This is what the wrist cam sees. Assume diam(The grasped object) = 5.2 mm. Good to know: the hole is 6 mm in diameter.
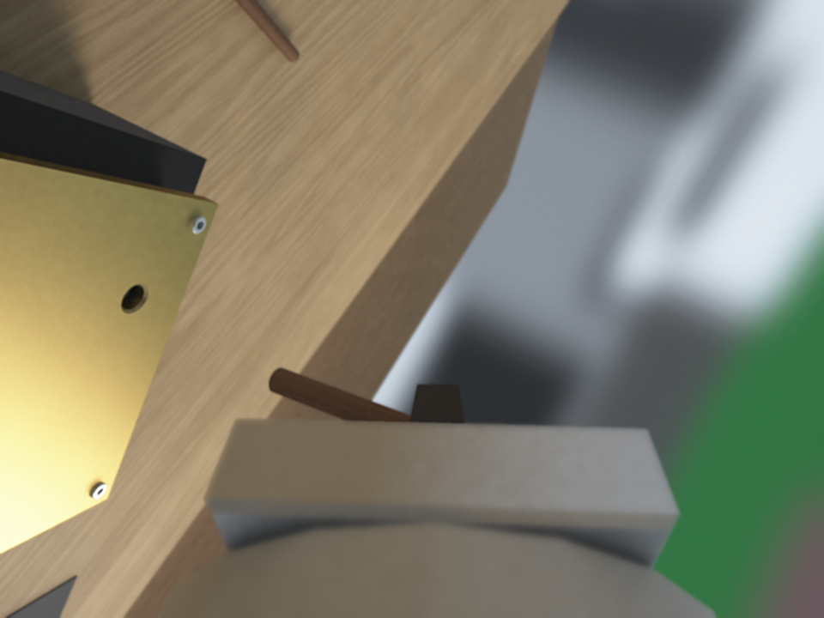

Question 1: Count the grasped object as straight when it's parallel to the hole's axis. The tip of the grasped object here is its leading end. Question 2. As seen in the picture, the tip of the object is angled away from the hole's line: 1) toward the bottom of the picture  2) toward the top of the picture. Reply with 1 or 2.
1
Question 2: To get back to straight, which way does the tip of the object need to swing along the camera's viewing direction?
Toward the camera
